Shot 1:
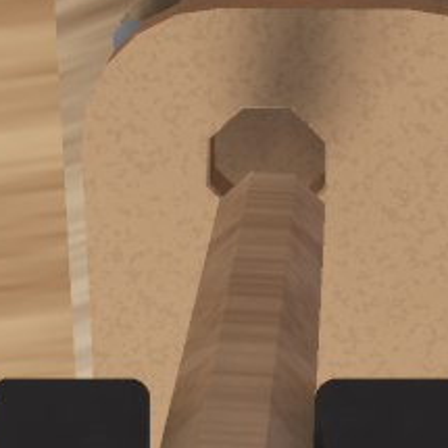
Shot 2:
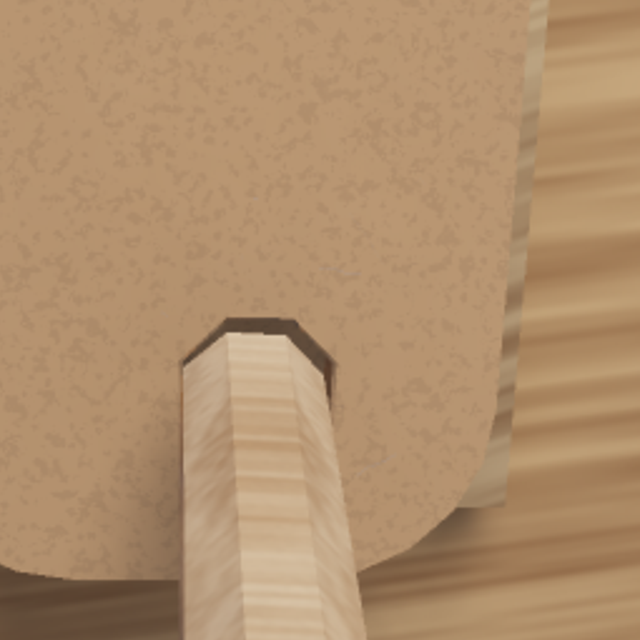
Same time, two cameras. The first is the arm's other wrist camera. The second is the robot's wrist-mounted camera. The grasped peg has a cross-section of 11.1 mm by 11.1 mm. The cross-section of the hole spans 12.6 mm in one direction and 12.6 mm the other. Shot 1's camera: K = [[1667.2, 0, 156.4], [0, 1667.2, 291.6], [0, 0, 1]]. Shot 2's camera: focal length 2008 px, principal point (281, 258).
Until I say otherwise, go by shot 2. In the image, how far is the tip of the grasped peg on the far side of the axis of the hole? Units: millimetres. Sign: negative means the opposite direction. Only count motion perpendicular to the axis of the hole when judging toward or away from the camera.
-3.3
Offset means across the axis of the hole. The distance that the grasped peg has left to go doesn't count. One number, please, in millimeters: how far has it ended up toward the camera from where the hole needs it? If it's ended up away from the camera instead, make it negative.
+3.3 mm
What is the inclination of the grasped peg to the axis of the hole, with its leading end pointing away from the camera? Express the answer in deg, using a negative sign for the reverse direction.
-3
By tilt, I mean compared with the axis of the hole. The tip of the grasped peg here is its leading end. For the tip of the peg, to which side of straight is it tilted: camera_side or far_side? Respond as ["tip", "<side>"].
["tip", "camera_side"]
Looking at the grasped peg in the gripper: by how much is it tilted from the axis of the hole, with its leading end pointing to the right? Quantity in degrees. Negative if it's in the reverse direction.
3
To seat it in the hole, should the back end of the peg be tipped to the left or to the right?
right
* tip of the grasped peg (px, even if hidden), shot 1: (271, 221)
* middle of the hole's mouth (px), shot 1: (266, 164)
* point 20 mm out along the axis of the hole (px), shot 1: (249, 235)
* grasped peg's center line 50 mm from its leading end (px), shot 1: (242, 428)
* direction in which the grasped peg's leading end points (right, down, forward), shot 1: [0.11, -0.36, 0.93]
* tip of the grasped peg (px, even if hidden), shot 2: (251, 395)
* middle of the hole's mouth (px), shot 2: (256, 392)
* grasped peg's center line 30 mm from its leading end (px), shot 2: (266, 588)
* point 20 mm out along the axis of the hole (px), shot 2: (277, 488)
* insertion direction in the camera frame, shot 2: [-0.09, -0.30, 0.95]
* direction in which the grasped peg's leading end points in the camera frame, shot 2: [-0.05, -0.36, 0.93]
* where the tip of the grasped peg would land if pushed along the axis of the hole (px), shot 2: (243, 357)
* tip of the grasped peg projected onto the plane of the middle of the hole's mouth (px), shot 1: (278, 191)
